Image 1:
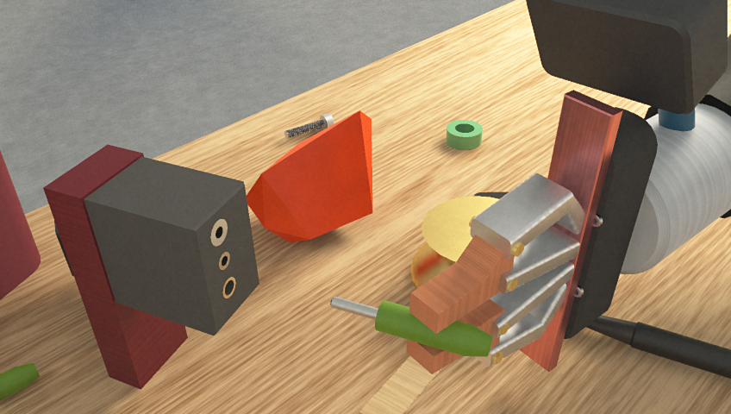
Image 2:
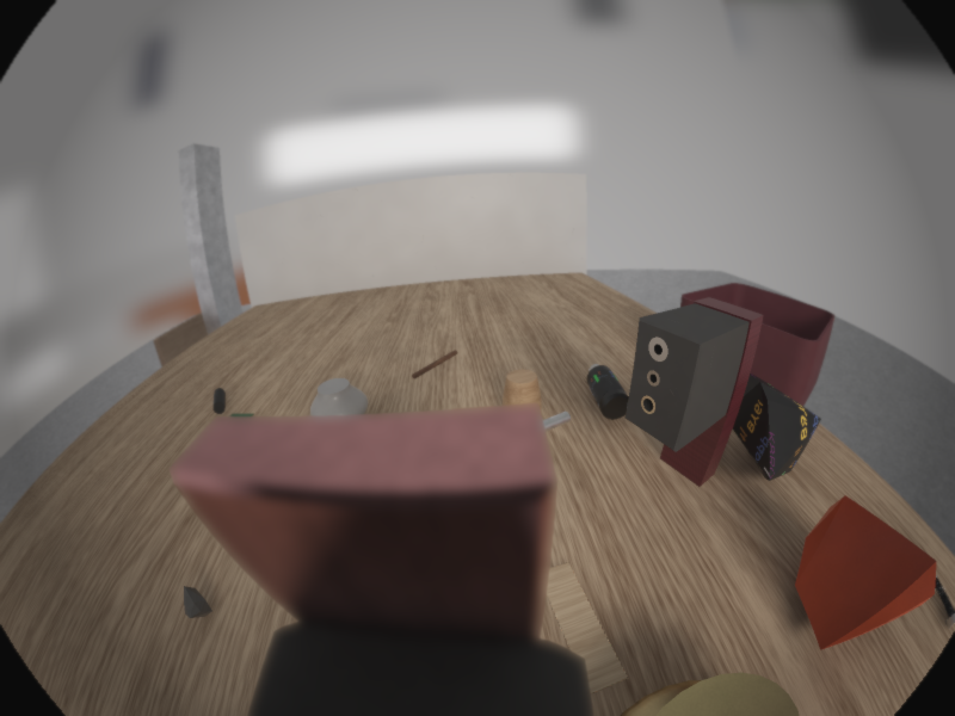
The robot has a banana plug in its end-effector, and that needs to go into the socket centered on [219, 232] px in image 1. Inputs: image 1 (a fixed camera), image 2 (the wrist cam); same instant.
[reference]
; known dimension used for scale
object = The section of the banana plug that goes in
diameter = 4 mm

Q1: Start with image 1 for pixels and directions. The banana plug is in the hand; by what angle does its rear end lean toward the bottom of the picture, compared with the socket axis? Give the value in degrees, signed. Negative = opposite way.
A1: -1
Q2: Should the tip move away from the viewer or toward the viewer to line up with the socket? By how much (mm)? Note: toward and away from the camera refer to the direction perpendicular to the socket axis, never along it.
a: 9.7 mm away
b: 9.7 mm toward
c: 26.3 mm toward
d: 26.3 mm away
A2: b
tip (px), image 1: [332, 301]
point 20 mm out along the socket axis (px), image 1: [267, 246]
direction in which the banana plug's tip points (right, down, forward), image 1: [-0.92, -0.21, 0.33]
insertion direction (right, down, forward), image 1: [-0.91, -0.22, 0.35]
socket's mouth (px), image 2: [658, 349]
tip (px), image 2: [568, 416]
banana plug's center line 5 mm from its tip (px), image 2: [556, 420]
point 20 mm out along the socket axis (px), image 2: [625, 361]
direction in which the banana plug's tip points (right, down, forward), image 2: [0.89, -0.23, 0.39]
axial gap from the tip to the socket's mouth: 44.8 mm
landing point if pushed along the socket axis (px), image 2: [649, 381]
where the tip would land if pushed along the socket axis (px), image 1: [222, 268]
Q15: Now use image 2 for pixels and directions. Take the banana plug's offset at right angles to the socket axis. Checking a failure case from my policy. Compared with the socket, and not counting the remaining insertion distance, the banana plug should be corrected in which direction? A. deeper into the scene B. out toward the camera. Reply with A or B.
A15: B
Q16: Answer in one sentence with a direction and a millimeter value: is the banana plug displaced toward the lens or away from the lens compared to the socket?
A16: It is displaced 11.0 mm away from the lens.
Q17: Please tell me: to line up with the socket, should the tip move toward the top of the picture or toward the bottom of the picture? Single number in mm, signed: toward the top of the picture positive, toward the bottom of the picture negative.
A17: +10.9
